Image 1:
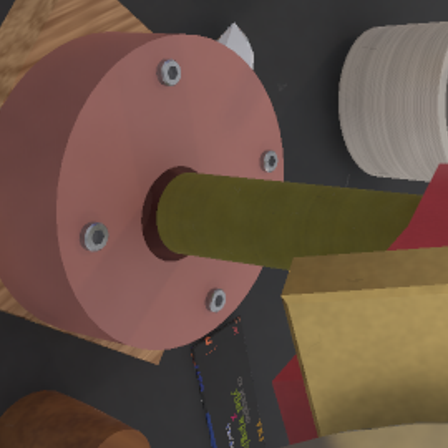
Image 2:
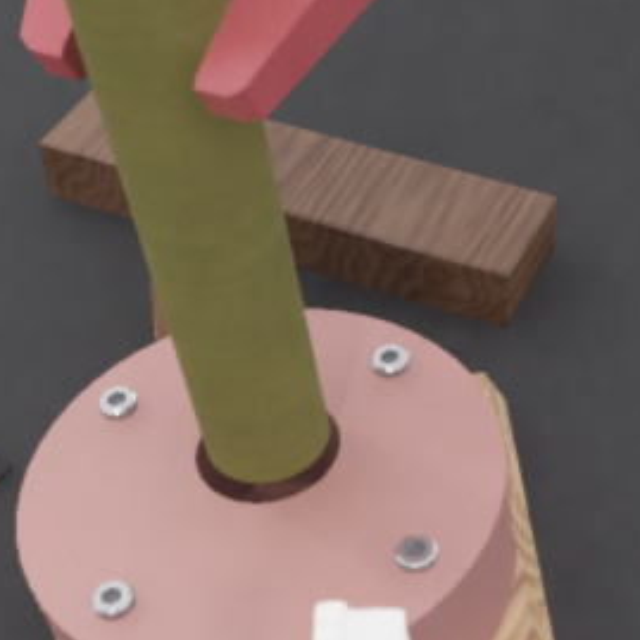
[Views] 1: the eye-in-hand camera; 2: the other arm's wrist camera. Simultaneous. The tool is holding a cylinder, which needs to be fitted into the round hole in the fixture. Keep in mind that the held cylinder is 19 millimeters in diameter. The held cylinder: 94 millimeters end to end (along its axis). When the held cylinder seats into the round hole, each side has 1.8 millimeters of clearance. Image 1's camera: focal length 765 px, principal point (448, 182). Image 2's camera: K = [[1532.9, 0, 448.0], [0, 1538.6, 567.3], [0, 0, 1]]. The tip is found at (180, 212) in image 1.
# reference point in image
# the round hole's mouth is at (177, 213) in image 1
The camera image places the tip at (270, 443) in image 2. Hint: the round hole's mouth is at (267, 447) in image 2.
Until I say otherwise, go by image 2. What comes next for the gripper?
It's lined up and straight, so guide it straight in.
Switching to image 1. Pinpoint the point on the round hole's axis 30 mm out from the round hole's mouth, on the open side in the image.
(284, 230)
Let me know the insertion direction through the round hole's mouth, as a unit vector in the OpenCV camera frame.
[-0.92, -0.10, 0.39]
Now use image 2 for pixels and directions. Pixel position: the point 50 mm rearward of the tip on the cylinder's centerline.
(200, 180)
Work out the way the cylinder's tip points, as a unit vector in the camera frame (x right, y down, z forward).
[0.09, 0.60, 0.79]
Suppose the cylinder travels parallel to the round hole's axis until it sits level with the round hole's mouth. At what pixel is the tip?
(271, 448)
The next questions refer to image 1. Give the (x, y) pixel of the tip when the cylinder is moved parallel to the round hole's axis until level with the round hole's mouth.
(177, 211)
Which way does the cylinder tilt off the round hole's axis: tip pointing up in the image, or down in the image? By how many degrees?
down, 1°
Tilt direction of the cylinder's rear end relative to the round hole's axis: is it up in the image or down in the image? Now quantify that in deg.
up, 1°
